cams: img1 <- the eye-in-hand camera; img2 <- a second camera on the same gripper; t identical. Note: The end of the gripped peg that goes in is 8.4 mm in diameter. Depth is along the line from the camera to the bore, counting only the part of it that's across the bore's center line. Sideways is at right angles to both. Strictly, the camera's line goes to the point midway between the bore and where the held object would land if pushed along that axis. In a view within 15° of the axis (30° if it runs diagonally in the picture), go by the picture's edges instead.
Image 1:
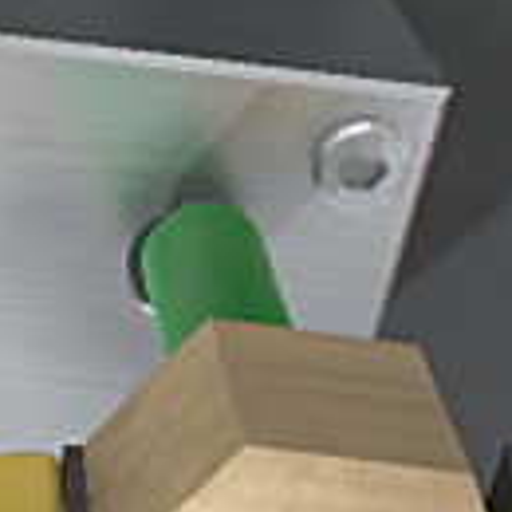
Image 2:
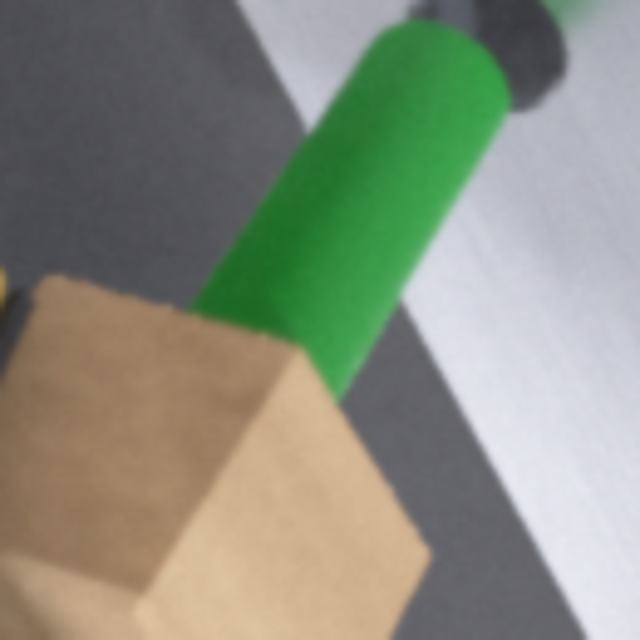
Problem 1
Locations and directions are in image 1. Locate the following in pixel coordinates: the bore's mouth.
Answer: x=193, y=263
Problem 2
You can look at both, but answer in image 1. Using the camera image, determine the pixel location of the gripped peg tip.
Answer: x=201, y=252
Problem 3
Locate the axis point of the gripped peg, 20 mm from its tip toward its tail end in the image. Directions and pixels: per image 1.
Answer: x=246, y=405
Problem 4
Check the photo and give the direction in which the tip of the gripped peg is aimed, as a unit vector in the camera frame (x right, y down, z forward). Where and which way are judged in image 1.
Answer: [0.00, -0.49, 0.87]
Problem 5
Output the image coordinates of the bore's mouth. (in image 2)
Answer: x=486, y=39
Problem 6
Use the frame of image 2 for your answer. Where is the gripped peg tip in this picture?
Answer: x=442, y=74
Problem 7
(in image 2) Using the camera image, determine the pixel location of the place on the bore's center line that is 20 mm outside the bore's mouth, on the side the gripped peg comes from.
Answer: x=311, y=280
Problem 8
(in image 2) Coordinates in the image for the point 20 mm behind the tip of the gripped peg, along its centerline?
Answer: x=273, y=338
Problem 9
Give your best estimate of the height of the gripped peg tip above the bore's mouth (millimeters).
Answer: 2.2
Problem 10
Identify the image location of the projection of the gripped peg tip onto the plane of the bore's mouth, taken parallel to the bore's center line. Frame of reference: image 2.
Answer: x=459, y=51
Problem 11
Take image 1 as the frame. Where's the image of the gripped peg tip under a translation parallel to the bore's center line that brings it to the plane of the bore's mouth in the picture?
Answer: x=195, y=237
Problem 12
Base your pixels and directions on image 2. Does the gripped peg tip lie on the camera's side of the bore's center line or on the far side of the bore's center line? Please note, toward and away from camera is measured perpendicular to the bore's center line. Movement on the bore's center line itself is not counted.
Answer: Far side
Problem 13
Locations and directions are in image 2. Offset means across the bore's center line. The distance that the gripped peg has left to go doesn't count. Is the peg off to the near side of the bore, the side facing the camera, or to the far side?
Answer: far
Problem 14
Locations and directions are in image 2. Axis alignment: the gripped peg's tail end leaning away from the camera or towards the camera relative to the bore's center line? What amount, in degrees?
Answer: 1° away
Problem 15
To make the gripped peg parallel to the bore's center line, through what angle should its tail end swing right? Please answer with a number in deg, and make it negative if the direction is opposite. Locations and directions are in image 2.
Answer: -3
